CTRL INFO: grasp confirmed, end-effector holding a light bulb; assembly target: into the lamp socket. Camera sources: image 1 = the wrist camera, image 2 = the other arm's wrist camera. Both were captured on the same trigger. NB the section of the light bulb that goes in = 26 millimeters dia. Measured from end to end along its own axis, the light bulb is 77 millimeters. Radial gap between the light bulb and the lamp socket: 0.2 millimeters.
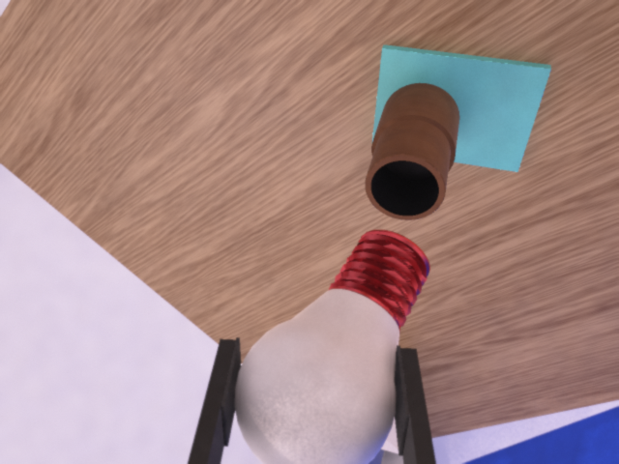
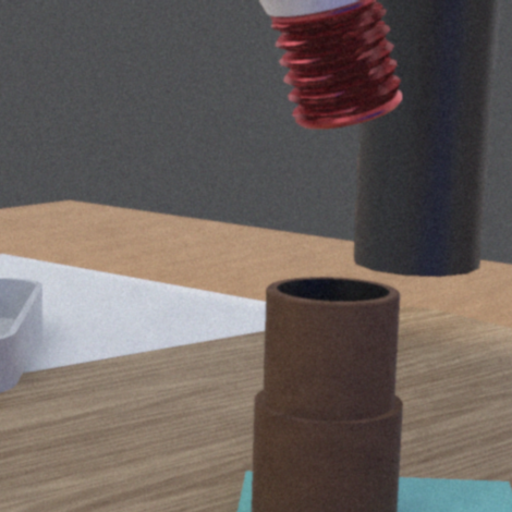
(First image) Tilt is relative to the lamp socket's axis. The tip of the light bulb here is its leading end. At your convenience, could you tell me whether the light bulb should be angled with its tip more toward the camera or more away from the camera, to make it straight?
Away
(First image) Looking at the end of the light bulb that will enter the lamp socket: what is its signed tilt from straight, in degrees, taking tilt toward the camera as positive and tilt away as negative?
13°
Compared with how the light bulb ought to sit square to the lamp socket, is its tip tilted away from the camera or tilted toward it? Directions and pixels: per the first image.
Toward it
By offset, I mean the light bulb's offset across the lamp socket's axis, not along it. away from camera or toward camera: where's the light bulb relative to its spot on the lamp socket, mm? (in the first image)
toward camera, 3.3 mm
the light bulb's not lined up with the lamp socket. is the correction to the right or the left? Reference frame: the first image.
to the left
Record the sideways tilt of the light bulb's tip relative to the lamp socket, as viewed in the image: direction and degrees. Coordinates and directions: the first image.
Right, 14°
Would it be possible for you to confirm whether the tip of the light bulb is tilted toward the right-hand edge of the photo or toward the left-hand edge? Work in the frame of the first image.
It is tilted toward the right-hand edge.
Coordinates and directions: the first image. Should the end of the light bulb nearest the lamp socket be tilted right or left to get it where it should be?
left
